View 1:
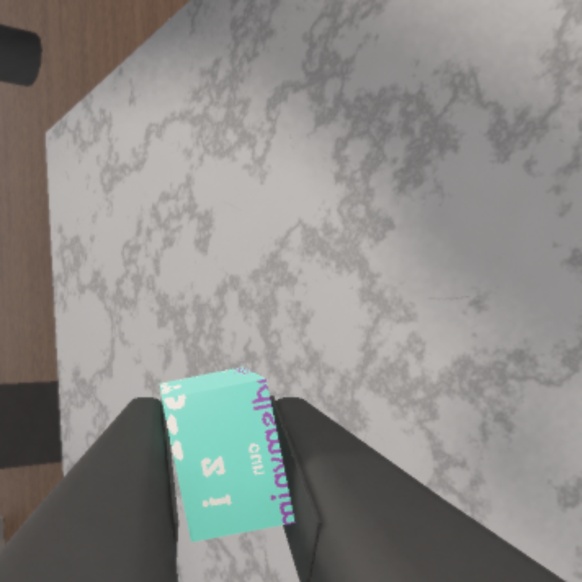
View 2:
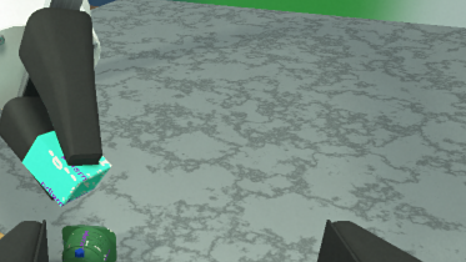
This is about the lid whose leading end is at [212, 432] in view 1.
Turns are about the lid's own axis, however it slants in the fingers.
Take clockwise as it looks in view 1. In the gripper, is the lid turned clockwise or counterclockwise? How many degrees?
Counterclockwise, 12°
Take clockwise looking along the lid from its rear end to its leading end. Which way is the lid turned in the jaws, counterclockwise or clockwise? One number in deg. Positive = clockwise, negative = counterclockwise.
-12
